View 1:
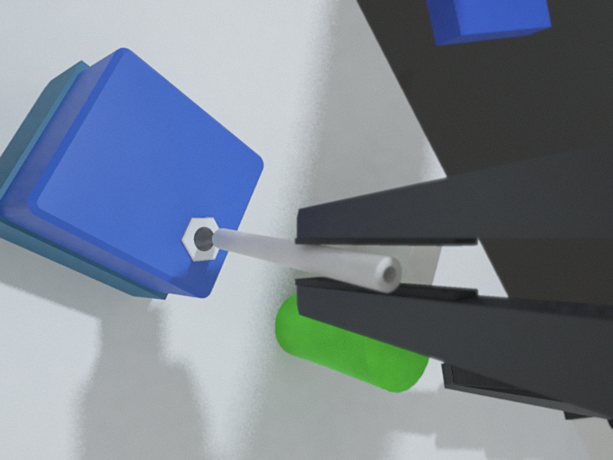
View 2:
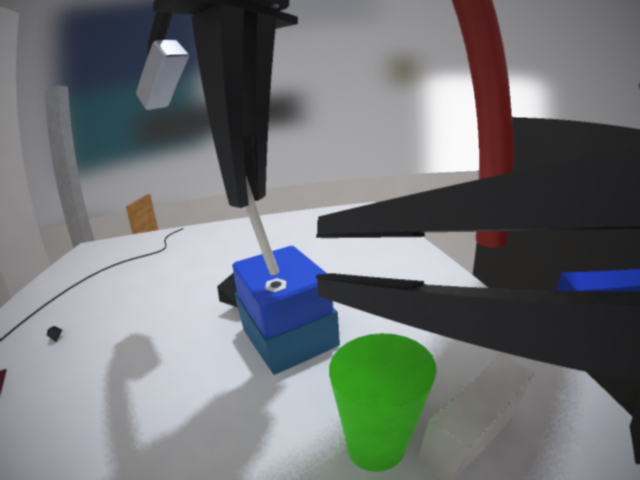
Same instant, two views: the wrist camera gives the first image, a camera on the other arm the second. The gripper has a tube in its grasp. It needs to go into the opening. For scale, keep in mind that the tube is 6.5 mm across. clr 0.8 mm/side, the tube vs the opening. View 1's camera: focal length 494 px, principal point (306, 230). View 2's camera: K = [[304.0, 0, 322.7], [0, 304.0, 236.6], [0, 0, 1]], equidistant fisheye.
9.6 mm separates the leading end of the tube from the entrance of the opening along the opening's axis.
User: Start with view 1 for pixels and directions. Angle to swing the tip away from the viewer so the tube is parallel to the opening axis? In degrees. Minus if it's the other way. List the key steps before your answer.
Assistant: If it were straight, the tube would be seen about 35° from end-on
It's seen about 23° from end-on
Its back end leans 35 - 23 = 12° toward the viewer, so its tip points away from the viewer
Answer: -12
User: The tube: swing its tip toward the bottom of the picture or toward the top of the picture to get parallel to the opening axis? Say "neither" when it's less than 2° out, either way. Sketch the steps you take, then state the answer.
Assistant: Tip at (221, 238)
50 mm back along its center line: (307, 257)
If it were straight, that would be at (342, 239)
The difference has a component of 17.7 px toward the bottom of the picture
At about 4.25 px/mm, that's 17.7 / 4.25 = 4.2 mm
Its back end leans asin(4.2 / 50) = 5° that way, so its tip points toward the top of the picture
Answer: Down
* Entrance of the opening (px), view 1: (204, 239)
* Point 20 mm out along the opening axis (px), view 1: (241, 239)
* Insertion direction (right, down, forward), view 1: [-0.71, 0.01, 0.71]
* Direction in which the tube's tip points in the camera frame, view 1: [-0.54, -0.07, 0.84]
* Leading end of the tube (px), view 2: (274, 272)
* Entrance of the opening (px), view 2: (275, 284)
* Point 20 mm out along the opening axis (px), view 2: (272, 258)
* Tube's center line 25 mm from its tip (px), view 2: (262, 238)
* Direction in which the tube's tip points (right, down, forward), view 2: [0.25, 0.89, 0.39]
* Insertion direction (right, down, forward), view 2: [0.02, 0.90, 0.43]
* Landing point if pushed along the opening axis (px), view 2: (276, 284)
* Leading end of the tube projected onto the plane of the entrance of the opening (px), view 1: (204, 238)
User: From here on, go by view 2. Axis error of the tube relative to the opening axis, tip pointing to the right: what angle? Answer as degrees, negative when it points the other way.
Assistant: 12
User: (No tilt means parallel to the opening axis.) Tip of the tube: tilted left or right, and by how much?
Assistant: Right by 12°
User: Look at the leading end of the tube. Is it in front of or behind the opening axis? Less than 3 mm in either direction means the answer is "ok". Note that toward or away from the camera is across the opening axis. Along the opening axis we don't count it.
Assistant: ok
